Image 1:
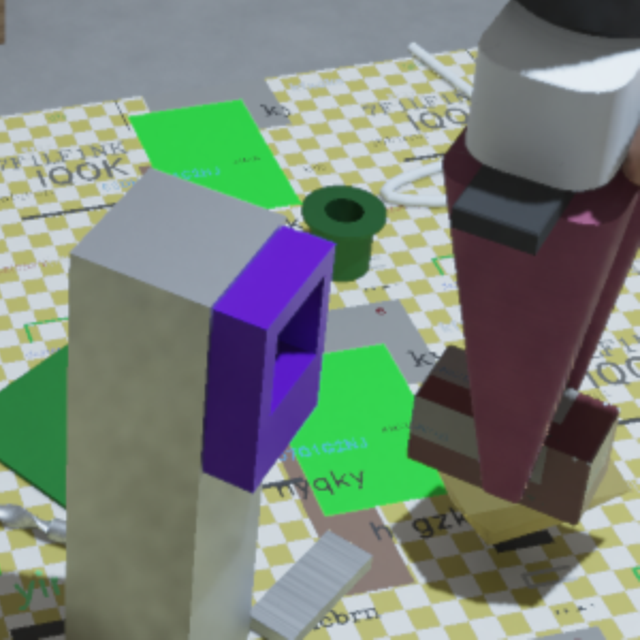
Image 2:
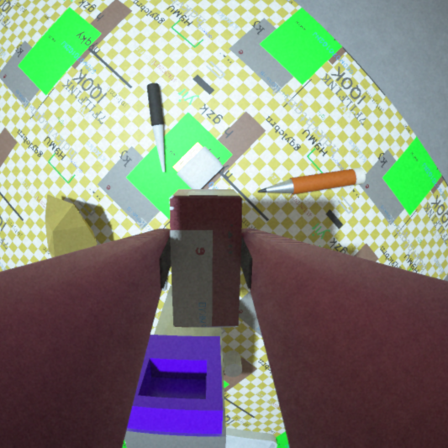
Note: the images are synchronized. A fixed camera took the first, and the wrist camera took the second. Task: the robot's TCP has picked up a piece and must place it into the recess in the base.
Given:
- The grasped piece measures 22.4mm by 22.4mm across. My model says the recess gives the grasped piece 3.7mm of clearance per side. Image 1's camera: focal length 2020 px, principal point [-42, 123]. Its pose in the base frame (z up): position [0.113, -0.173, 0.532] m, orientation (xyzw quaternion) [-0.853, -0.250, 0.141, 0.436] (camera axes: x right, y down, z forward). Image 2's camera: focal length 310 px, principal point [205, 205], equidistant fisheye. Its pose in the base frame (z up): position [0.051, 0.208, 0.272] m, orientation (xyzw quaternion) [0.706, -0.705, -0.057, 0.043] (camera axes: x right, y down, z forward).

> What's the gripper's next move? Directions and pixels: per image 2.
Shift the piece 13.8 mm left and 13.6 mm away from the camera. Then slide it straight in.
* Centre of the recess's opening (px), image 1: [297, 345]
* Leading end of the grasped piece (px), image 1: [426, 400]
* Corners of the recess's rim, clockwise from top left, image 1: [325, 274], [316, 354], [270, 416], [277, 335]
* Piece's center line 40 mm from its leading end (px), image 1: [576, 458]
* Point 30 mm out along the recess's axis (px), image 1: [398, 384]
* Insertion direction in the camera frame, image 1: [-0.83, -0.30, 0.46]
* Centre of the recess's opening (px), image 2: [174, 377]
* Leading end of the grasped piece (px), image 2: [205, 313]
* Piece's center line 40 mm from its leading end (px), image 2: [205, 209]
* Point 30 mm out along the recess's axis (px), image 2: [171, 325]
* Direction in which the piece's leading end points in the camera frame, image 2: [0.00, 0.99, 0.14]
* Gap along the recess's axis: 42.7 mm
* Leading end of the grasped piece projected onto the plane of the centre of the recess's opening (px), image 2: [205, 395]
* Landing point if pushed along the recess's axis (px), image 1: [276, 342]
